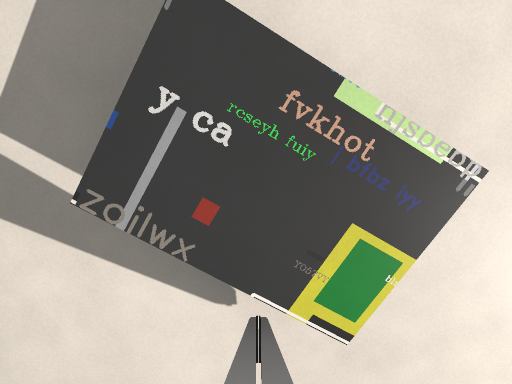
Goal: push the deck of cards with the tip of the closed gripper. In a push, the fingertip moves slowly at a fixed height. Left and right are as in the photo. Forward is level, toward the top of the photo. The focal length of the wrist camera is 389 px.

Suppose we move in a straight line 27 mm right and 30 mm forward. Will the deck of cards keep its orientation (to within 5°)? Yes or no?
No
